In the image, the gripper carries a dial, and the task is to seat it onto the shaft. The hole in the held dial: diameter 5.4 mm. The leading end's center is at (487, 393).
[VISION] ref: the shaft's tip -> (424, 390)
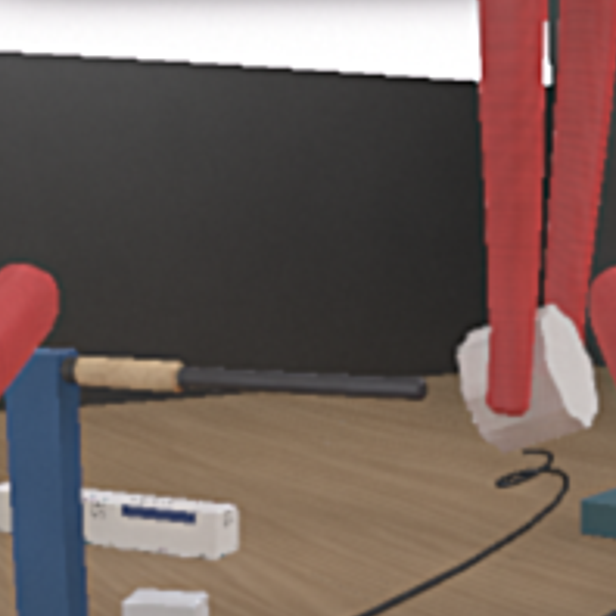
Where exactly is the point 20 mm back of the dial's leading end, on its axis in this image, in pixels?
(568, 366)
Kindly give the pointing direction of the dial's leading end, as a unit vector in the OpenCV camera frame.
[-0.86, 0.35, 0.38]
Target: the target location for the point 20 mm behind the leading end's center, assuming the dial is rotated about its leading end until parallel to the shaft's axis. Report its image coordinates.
(574, 396)
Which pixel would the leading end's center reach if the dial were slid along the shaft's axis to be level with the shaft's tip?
(424, 390)
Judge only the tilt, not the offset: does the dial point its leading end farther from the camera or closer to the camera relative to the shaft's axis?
farther
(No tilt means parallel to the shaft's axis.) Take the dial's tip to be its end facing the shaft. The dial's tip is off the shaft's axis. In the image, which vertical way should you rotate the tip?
Up
